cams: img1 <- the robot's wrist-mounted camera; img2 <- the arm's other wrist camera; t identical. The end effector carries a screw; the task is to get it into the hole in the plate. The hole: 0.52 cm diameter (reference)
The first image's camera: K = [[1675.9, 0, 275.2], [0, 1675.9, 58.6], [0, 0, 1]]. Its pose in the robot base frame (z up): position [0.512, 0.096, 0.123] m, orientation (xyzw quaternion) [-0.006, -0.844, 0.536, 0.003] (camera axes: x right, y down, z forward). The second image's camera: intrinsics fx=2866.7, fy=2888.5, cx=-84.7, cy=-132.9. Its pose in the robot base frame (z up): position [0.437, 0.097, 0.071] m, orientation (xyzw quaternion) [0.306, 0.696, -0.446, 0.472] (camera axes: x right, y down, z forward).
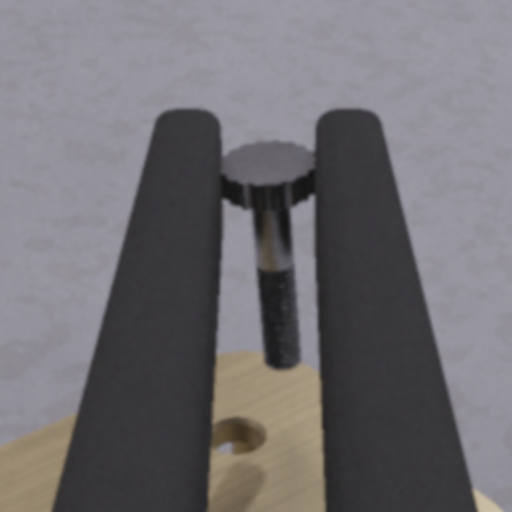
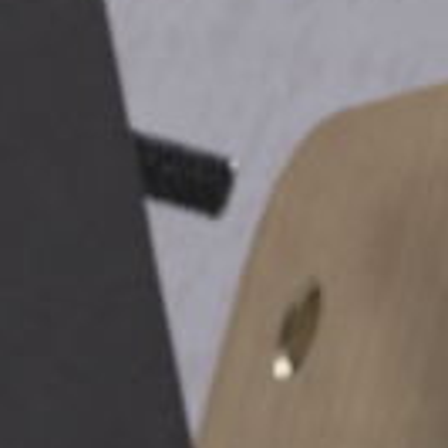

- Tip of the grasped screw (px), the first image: [282, 361]
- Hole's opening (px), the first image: [236, 435]
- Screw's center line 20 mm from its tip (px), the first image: [269, 186]
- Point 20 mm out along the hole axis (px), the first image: [234, 266]
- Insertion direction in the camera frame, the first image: [0.00, 0.91, 0.42]
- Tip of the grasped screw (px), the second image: [226, 190]
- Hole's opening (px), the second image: [298, 327]
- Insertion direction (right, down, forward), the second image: [0.93, 0.33, 0.16]
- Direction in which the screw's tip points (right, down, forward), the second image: [0.95, 0.29, 0.10]
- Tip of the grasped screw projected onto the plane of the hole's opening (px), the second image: [323, 224]
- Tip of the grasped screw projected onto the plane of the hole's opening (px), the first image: [282, 410]

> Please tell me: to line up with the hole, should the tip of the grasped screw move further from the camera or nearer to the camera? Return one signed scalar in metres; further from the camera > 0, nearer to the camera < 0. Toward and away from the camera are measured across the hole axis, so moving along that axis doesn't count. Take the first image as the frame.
-0.004

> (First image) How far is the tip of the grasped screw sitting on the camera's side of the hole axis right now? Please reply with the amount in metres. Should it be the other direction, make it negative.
-0.004

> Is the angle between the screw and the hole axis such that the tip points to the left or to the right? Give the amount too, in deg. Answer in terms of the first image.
Right, 3.8°

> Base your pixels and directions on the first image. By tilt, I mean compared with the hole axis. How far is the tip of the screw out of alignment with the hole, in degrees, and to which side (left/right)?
3.8 degrees, right

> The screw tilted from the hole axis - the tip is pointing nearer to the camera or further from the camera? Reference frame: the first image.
Nearer

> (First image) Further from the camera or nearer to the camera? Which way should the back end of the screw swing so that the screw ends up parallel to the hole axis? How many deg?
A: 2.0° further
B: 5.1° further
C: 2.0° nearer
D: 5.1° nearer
C

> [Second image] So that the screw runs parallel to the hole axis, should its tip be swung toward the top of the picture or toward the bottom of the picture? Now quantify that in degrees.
Down, 2.4°

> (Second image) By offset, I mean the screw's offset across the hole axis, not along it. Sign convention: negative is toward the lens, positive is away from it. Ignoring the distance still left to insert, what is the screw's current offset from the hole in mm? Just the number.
1

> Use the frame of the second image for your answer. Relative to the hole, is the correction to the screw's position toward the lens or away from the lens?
Toward the lens
